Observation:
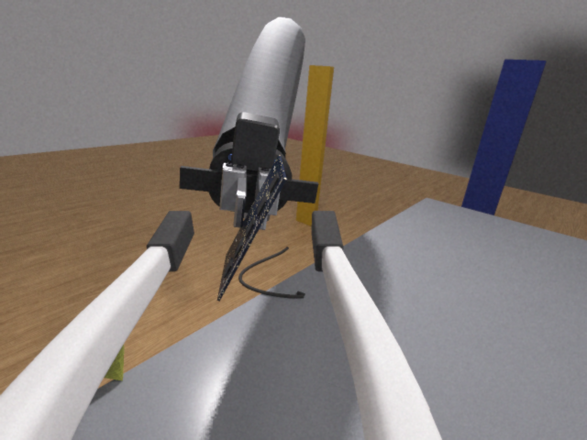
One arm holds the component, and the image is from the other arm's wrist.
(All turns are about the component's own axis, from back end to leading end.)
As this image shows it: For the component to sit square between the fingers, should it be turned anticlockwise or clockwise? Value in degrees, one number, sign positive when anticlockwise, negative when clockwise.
20
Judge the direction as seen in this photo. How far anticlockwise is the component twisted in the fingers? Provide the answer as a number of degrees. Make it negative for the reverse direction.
-20
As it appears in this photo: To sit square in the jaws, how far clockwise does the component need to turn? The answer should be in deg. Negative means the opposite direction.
-20
